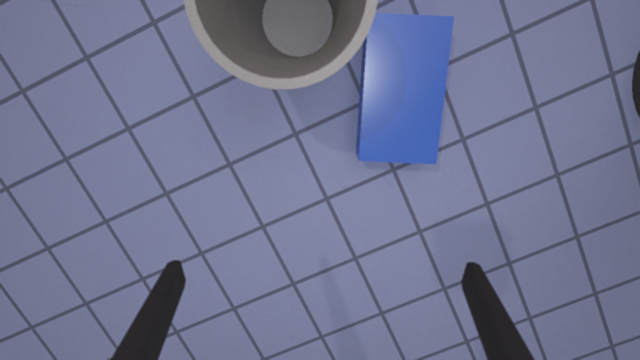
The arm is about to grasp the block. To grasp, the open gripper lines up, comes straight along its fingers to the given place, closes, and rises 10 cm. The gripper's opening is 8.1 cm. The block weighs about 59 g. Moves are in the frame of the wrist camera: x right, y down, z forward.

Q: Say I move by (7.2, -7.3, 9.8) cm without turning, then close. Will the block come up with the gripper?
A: No.
